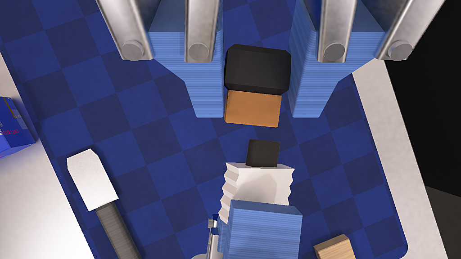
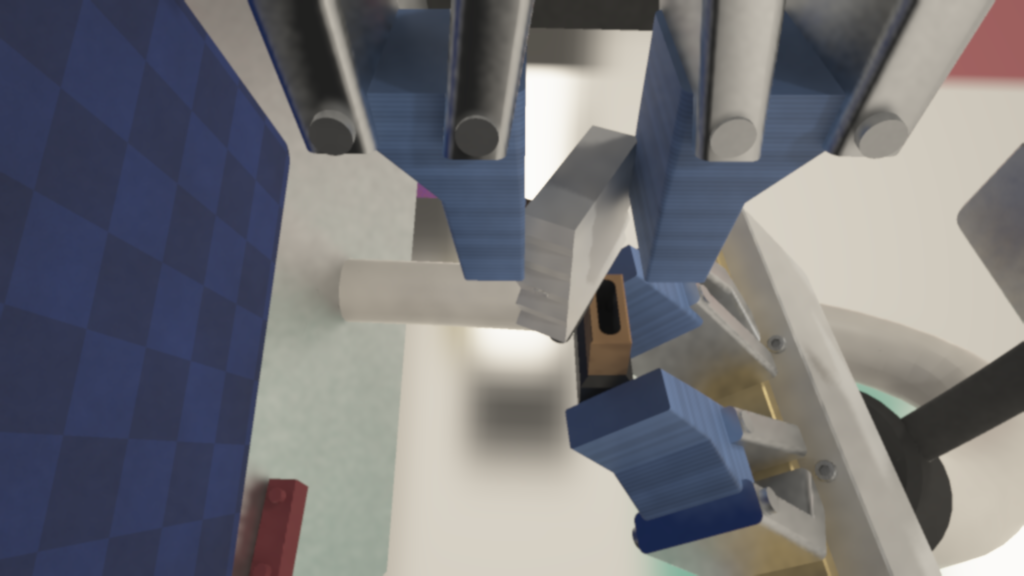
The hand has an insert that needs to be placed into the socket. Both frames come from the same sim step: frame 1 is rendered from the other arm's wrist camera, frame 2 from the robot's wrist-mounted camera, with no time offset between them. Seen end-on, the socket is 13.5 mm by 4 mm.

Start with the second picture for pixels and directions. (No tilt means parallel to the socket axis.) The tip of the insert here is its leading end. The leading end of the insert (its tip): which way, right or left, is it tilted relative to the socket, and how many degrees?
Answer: Left, 2°
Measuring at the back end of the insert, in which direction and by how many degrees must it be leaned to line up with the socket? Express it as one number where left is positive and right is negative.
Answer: +2°
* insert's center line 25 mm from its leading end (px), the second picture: (582, 198)
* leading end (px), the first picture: (265, 140)
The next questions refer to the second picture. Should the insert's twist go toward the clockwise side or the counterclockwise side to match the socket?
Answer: counterclockwise
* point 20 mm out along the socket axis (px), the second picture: (616, 224)
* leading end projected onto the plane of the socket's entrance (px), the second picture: (570, 338)
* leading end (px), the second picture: (571, 316)
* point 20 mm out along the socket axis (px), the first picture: (243, 183)
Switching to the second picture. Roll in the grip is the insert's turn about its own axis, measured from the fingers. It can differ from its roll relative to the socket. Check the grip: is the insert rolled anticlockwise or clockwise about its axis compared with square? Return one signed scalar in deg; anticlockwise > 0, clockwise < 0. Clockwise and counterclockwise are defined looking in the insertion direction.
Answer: -26
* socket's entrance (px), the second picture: (607, 306)
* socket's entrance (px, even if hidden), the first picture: (249, 124)
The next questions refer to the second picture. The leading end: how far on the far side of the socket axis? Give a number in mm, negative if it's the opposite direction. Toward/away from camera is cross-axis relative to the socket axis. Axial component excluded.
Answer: -8.3
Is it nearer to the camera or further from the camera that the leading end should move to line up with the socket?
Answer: further
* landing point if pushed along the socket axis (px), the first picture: (267, 124)
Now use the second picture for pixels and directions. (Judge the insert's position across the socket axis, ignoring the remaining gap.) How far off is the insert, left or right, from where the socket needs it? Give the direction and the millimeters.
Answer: 6.1 mm left
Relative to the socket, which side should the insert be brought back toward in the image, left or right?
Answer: Right
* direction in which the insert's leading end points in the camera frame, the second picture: [0.01, 0.70, 0.71]
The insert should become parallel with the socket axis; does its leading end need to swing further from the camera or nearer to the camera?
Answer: further
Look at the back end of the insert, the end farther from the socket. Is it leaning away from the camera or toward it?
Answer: Away
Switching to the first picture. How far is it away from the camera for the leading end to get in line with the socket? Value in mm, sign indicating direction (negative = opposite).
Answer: -8.5
